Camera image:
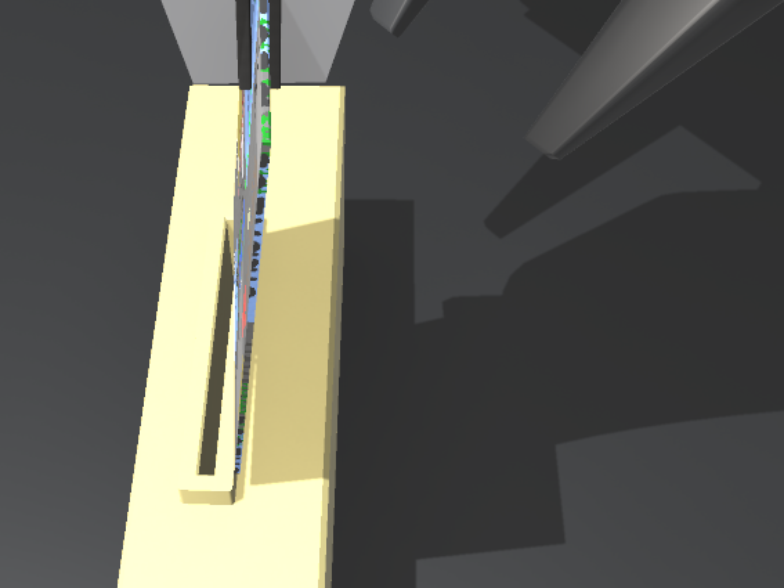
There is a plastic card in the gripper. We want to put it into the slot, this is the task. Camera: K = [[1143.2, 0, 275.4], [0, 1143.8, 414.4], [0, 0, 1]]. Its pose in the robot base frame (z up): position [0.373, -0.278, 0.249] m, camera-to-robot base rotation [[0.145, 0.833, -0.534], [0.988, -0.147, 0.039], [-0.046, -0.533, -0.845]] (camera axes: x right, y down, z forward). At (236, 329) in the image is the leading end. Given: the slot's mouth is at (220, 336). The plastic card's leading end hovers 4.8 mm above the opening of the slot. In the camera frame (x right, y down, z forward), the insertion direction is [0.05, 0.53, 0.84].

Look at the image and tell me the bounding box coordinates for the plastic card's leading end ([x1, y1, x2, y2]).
[233, 205, 239, 466]
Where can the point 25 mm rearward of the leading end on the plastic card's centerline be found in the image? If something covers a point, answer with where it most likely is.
(241, 250)
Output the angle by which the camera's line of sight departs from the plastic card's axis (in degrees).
29°
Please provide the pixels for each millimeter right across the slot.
5.6
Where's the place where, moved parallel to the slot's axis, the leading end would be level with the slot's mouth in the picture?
(238, 345)
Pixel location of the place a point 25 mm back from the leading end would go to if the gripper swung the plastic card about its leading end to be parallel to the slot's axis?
(224, 232)
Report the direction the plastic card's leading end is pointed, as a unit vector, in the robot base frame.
[-0.15, -0.09, -0.99]
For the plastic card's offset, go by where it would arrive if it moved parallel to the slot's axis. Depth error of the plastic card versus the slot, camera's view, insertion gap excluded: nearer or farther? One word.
nearer
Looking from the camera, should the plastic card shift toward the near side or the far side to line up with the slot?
Far side
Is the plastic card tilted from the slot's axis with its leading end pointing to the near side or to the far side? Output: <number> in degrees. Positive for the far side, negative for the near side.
8
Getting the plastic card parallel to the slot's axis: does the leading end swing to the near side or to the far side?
Near side
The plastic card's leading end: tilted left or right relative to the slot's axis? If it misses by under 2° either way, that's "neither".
Left
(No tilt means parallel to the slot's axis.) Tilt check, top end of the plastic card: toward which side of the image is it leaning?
Right
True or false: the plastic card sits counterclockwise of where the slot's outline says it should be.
True.
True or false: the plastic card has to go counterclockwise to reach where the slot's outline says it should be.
False.
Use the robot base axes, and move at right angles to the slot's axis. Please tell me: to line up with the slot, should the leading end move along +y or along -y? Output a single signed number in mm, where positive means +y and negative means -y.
-3
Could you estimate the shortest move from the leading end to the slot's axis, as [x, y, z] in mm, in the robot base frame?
[-2.4, -2.9, 0.0]
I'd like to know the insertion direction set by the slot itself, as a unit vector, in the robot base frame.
[0.00, 0.00, -1.00]
